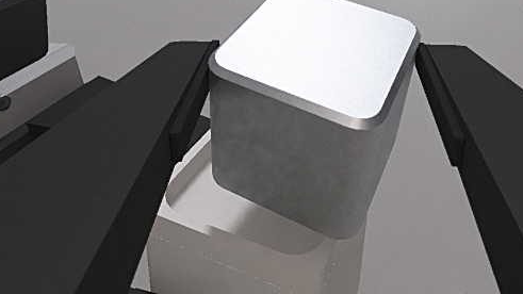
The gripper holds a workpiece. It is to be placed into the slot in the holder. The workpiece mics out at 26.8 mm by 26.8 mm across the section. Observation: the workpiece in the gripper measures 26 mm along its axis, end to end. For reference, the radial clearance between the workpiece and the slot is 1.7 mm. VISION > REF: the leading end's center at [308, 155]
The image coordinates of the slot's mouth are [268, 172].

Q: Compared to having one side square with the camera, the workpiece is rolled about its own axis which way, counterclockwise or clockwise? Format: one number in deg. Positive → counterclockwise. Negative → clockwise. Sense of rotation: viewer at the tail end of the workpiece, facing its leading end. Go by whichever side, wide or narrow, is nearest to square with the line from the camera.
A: -19
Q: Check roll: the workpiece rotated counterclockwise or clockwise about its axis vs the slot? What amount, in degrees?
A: 1° clockwise
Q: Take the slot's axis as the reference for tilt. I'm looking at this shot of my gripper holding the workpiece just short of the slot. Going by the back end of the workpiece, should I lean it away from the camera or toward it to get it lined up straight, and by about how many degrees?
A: Away from the camera, 10°
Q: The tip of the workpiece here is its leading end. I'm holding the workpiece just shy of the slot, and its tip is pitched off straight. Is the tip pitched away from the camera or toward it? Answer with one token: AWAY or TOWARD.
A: AWAY
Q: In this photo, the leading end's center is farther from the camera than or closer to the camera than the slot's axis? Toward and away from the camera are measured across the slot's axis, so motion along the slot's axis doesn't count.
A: closer
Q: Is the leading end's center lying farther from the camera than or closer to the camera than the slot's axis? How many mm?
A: 3 mm closer
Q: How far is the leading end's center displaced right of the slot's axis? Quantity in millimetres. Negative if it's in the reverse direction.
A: 7
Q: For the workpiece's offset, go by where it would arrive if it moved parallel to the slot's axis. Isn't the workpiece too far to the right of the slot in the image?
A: Yes
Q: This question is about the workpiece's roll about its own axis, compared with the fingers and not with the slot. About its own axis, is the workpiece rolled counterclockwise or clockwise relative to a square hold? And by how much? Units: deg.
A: 23° clockwise
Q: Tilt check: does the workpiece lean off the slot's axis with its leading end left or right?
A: left
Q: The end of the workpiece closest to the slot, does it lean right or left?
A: It leans left.
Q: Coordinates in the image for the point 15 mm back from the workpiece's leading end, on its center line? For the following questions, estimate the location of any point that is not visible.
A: [315, 94]
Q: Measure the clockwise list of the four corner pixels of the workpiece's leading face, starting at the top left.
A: [278, 89], [393, 133], [348, 244], [211, 180]
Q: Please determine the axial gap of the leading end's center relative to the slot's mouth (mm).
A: 7
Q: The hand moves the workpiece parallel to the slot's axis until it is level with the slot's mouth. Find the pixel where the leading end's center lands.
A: [306, 184]
